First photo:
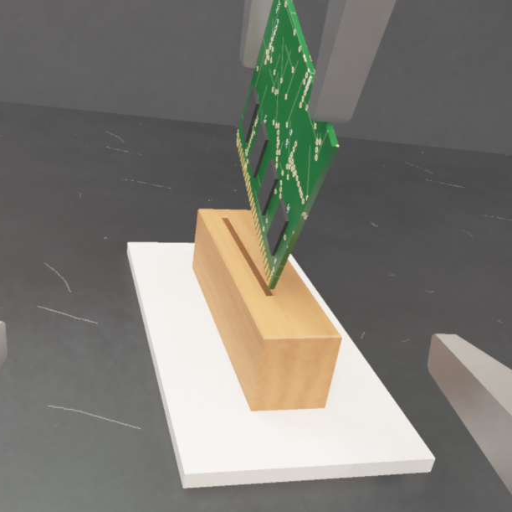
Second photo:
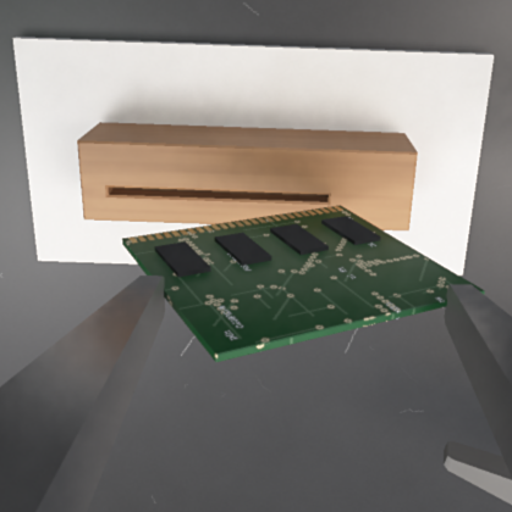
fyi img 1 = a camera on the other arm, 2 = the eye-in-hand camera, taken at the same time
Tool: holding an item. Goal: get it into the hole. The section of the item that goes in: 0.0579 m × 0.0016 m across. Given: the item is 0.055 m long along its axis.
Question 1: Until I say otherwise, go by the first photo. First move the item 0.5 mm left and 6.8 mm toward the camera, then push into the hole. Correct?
No. That move goes the wrong way. Tilt the item's rear end 7° left and 28° away from the camera, pivoting on its leading end. Move the item 0.5 mm left and 6.8 mm away from the camera. Then push it straight in.
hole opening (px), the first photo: (245, 251)
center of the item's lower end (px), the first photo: (253, 209)
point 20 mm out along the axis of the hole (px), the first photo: (254, 192)
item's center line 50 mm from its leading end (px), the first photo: (300, 72)
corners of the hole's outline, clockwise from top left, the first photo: (222, 216), (228, 216), (274, 294), (266, 294)
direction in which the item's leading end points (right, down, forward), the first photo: [-0.15, 0.51, 0.85]
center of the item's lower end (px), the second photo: (238, 223)
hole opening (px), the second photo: (218, 195)
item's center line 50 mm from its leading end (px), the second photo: (348, 311)
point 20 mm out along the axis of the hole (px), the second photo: (209, 219)
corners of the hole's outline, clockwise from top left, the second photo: (108, 187), (327, 195), (326, 202), (109, 195)
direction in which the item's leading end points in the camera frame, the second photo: [-0.46, -0.39, 0.80]
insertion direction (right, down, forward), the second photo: [0.01, -0.40, 0.92]
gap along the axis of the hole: 17.0 mm
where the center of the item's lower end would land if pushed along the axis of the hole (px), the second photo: (243, 201)
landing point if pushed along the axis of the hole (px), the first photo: (245, 260)
